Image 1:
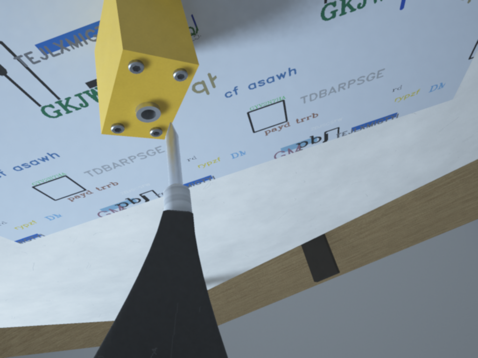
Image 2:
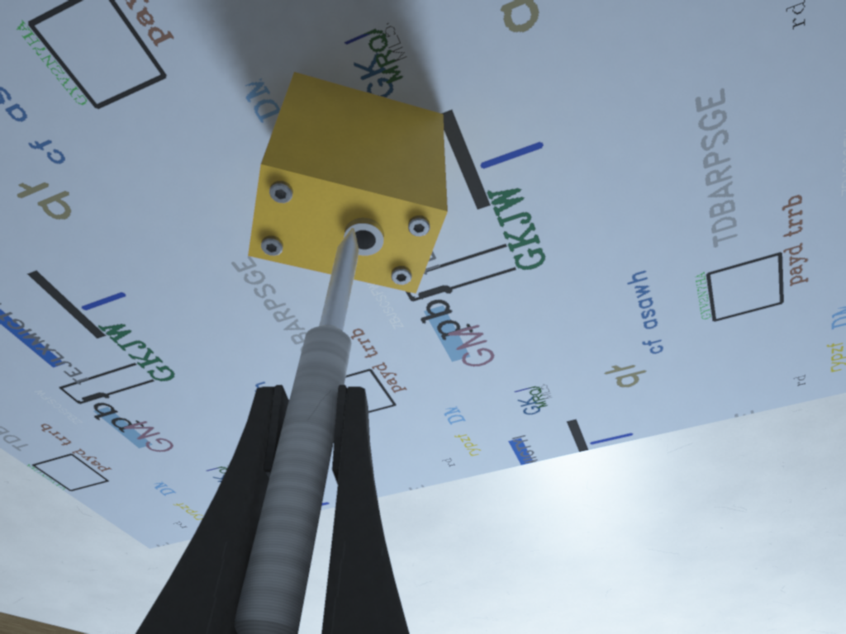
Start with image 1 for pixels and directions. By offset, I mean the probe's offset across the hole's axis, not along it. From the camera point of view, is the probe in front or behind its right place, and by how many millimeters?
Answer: In front, 0.7 mm
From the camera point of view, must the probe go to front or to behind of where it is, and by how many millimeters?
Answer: To behind, 0.7 mm
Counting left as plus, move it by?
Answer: 7.9 mm
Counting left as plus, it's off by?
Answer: -7.9 mm
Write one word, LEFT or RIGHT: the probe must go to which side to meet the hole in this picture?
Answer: LEFT
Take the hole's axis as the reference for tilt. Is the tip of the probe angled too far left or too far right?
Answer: Too far right
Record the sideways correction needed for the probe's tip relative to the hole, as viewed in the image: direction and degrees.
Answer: Left, 5.0°
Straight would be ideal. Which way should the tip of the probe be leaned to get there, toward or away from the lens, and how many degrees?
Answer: Toward the lens, 4.6°
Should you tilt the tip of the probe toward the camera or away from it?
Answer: toward
